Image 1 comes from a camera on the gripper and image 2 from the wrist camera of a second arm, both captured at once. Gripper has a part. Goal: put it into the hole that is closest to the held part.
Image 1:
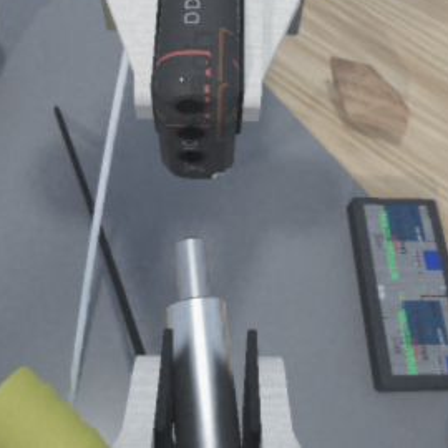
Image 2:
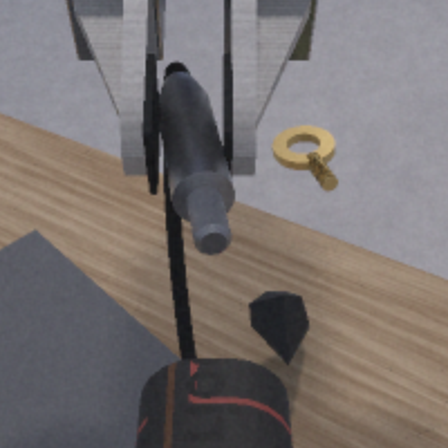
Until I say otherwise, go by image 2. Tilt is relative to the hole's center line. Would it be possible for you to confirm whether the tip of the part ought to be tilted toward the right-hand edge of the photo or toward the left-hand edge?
It ought to be tilted toward the left-hand edge.

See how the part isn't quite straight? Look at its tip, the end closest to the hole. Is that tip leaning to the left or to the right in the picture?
Right

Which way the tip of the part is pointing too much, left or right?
It points too much to the right.

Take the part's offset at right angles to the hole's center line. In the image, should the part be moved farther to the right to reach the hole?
Yes

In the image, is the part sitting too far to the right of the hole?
No

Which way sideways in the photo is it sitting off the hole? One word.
left
